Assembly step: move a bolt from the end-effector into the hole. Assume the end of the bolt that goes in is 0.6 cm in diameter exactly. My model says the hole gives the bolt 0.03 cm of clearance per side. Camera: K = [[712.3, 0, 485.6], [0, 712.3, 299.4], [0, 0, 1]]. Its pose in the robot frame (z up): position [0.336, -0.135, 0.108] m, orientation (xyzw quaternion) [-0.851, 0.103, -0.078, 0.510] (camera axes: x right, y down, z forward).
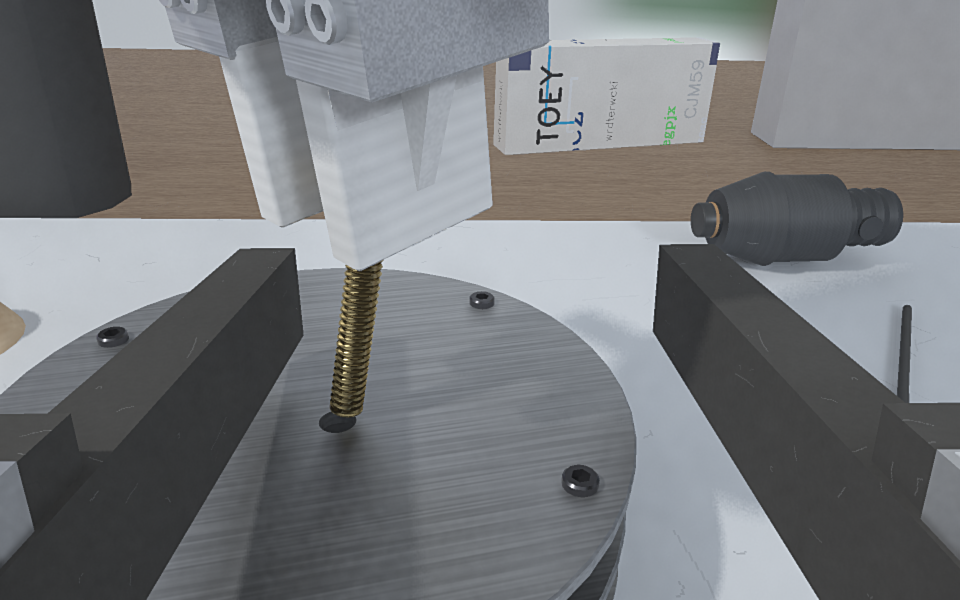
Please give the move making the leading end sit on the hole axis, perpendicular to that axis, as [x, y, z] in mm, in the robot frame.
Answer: [-1.6, 0.1, 0.0]

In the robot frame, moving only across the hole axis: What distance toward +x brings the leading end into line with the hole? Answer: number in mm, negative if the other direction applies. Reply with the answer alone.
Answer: -1.6

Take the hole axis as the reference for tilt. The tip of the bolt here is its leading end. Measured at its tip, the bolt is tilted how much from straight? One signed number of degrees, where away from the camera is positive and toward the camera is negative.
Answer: -3°

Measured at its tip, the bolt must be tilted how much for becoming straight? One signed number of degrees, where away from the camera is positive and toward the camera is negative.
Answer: +3°

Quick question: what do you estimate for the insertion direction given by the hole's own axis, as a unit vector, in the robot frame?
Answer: [0.00, 0.00, -1.00]

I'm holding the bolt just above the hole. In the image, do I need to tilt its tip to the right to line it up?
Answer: Yes

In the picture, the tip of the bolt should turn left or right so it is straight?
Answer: right

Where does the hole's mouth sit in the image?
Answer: (337,421)

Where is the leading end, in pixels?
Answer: (345,409)

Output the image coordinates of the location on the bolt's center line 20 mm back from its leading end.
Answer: (359,306)

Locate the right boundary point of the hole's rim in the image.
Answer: (356,419)

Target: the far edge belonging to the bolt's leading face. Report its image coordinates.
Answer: (345,400)

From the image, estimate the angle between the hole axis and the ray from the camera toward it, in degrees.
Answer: 53 degrees

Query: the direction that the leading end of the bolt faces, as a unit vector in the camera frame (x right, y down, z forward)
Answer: [-0.18, 0.90, 0.39]

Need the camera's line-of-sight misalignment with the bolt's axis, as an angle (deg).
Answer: 57 degrees

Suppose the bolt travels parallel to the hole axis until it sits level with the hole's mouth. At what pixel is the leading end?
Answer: (346,420)

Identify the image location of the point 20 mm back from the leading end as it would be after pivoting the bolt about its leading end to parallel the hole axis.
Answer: (338,308)

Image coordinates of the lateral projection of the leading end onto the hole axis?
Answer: (336,410)
